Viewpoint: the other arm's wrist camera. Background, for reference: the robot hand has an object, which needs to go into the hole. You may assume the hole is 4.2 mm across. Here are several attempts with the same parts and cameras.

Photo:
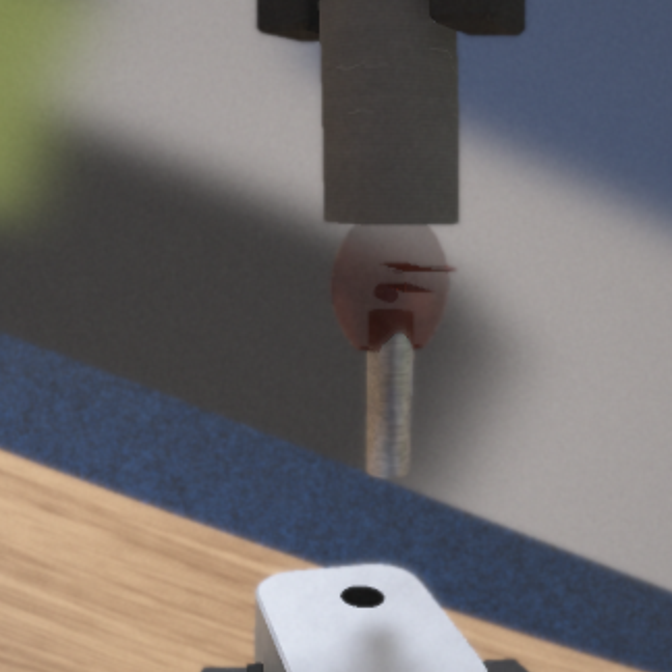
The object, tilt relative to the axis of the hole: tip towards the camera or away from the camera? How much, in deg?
1° towards
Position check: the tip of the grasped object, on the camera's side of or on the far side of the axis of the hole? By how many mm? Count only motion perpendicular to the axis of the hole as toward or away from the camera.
0.7 mm to the far side
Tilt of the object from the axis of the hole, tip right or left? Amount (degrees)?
3° right
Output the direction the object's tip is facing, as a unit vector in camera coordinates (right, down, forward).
[0.03, 0.95, 0.30]

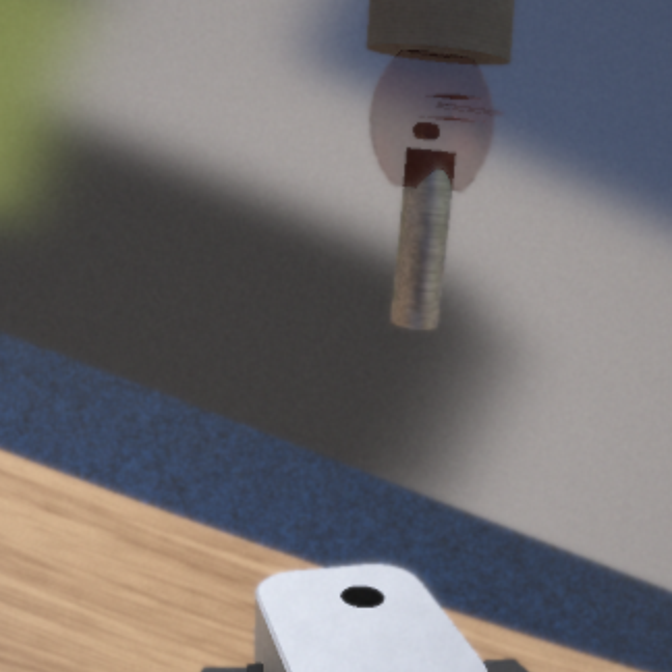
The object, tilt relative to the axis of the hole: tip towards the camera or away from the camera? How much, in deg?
1° away
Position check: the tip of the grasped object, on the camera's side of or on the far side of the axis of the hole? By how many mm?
1.3 mm to the camera's side
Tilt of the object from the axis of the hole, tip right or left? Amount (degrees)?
3° left
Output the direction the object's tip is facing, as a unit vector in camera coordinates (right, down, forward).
[-0.05, 0.93, 0.36]

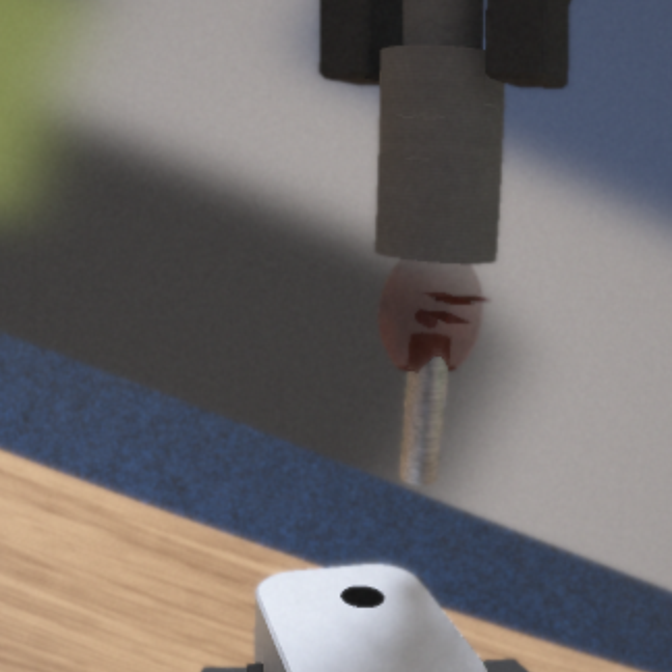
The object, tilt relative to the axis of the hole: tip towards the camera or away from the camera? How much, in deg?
0°
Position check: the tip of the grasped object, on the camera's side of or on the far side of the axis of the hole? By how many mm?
8.2 mm to the far side
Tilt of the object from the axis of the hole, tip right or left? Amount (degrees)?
0°
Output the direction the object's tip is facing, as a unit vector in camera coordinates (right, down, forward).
[-0.01, 0.95, 0.32]

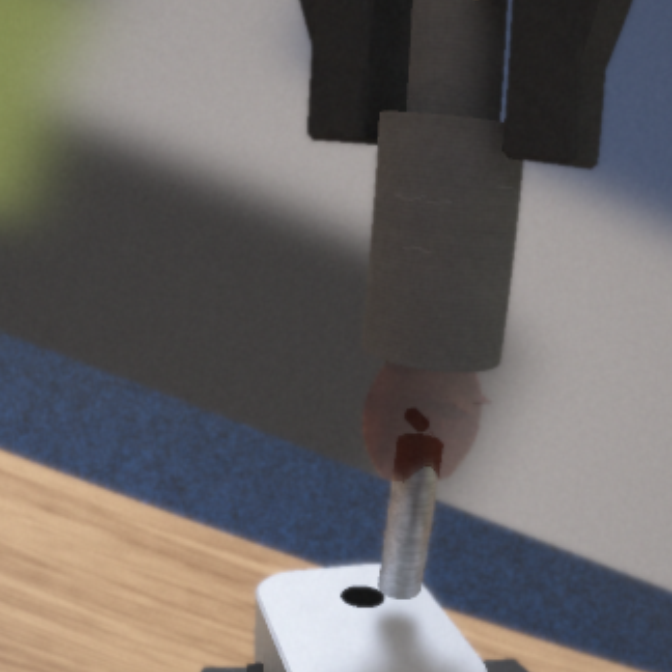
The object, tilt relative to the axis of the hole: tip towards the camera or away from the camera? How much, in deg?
1° away
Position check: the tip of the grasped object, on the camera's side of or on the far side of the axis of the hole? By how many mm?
2.5 mm to the camera's side
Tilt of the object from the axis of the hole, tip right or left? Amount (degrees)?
2° left
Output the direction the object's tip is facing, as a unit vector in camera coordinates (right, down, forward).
[-0.05, 0.94, 0.35]
